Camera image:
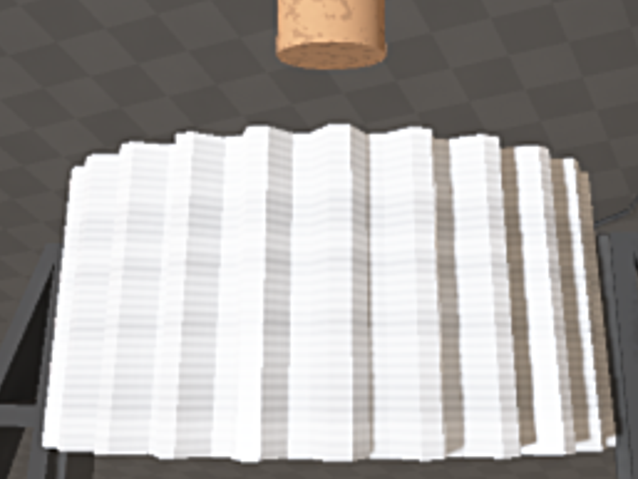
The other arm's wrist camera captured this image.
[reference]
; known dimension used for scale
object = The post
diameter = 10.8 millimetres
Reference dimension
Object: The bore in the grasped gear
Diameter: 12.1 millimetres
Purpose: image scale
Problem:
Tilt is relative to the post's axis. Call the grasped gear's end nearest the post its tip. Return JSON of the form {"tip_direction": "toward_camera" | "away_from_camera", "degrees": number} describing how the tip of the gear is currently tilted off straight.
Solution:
{"tip_direction": "away_from_camera", "degrees": 4}

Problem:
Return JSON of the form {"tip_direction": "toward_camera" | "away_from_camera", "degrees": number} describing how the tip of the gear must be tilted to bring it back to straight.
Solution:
{"tip_direction": "toward_camera", "degrees": 4}

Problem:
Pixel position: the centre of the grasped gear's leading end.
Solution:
(330, 187)

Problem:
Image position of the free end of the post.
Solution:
(331, 56)

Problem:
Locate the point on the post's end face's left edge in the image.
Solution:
(277, 56)

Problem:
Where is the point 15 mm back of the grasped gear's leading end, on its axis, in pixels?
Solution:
(329, 358)

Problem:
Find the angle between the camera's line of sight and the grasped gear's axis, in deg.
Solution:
79°

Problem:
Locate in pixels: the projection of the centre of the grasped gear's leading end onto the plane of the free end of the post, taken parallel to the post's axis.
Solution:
(330, 55)
